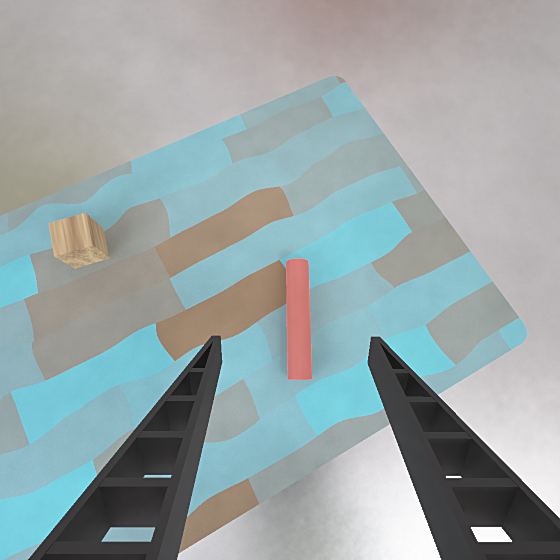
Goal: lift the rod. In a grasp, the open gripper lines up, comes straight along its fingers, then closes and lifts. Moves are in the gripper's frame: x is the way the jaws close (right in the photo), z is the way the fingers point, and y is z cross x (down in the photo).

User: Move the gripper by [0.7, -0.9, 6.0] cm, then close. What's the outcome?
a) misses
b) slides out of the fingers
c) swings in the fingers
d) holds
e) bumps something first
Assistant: a

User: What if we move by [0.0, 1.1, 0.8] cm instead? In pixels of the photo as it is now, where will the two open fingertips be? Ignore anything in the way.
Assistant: [224, 358] and [363, 359]

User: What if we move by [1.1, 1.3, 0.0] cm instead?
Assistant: [244, 370] and [387, 371]

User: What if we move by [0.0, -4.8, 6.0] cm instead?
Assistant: [232, 222] and [353, 224]

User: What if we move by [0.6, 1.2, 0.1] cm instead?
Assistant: [235, 367] and [378, 368]
